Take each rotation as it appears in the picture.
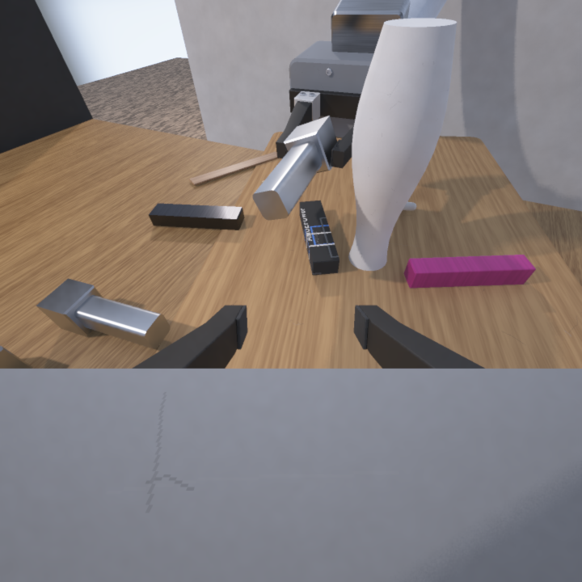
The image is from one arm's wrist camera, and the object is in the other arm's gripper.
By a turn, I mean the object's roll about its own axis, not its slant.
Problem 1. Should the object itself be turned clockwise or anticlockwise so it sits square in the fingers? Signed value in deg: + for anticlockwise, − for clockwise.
-22
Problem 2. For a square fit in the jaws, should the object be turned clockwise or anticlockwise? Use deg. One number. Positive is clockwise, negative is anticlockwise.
+22
